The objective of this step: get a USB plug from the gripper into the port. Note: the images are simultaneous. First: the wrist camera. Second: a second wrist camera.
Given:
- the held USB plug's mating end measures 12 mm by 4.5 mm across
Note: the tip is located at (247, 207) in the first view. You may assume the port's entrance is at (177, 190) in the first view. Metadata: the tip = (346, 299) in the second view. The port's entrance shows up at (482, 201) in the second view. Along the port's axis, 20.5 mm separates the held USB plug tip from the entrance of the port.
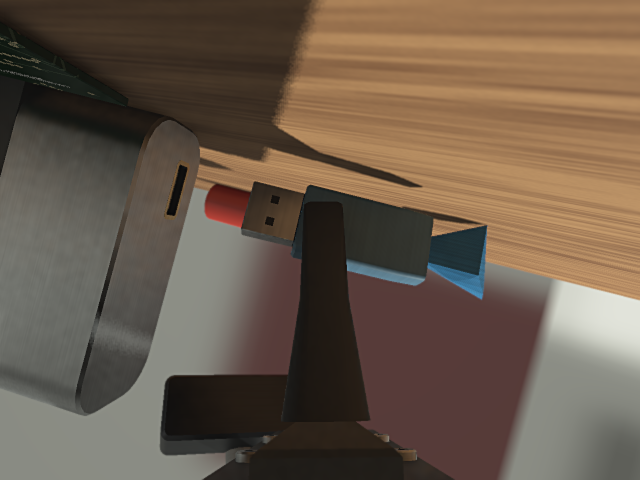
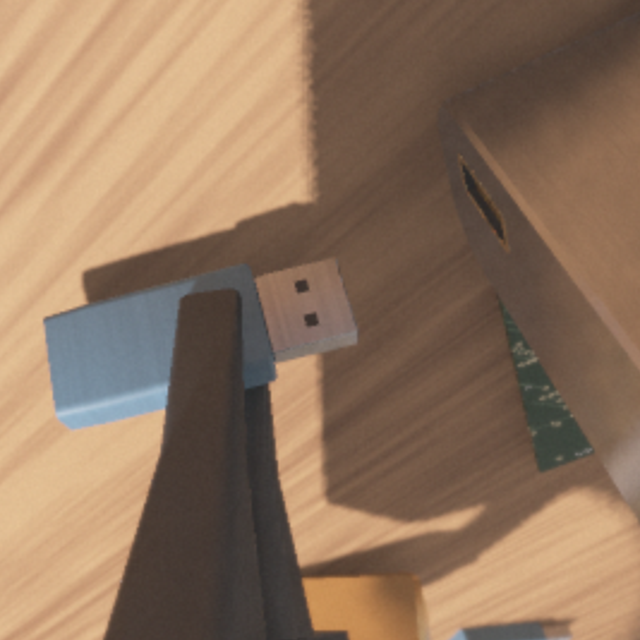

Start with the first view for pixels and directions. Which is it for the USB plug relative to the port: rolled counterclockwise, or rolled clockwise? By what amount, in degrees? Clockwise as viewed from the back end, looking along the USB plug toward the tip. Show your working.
Across its tip, its midline runs from (240, 232) to (253, 184)
Matched to the port, that would run from (241, 233) to (253, 182)
So it's rolled about 19° clockwise
Answer: 19° clockwise
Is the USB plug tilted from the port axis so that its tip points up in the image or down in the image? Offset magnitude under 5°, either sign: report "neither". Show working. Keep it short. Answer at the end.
Tip at (247, 207)
30 mm back along its center line: (374, 238)
If it were straight, that would be at (375, 242)
The difference has a component of 3.1 px up in the image
At about 4.41 px/mm, that's 3.1 / 4.41 = 0.7 mm
Its back end leans asin(0.7 / 30) = 1° that way, so its tip points down in the image
Answer: neither
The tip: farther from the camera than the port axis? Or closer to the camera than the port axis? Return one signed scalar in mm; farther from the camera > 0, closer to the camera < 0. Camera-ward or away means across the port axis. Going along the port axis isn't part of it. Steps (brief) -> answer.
The first view: tip at (247, 207), port at (177, 190)
The second view: tip at (346, 299), port at (482, 201)
Let g be the gap along the axis, d the offset away from the first view's camera, and s the offset downward in the first view
s ≈ -0.4 mm
In the first view it looks 15.6 mm out along the axis: 0.91 g + 0.41 d = 15.6
In the second view it looks 5.2 mm across the axis (down is positive): -0.72 d + 0.69 s = 5.2
Solving: g = 20.6 mm, d = -7.6 mm
Answer: -7.6
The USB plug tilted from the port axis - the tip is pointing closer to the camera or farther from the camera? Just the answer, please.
Closer
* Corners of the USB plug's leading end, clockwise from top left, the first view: (254, 180), (253, 188), (240, 235), (240, 229)
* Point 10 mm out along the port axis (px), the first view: (214, 200)
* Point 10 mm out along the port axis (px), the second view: (408, 233)
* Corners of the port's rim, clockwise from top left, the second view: (460, 158), (501, 217), (506, 246), (466, 188)
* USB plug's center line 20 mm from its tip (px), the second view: (208, 335)
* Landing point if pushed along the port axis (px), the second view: (489, 240)
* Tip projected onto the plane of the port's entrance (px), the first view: (164, 185)
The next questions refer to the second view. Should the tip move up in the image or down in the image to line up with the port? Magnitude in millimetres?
5.0 mm up
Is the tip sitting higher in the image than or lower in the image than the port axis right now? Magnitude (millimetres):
5.0 mm lower
